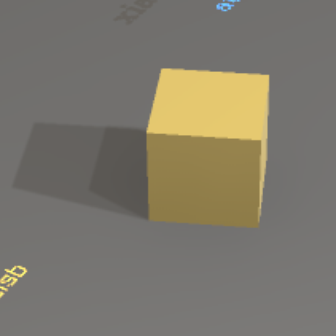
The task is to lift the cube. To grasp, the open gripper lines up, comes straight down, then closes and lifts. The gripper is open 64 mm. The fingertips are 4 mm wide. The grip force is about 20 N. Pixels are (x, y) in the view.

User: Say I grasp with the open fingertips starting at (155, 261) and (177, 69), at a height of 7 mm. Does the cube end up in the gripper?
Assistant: Yes.
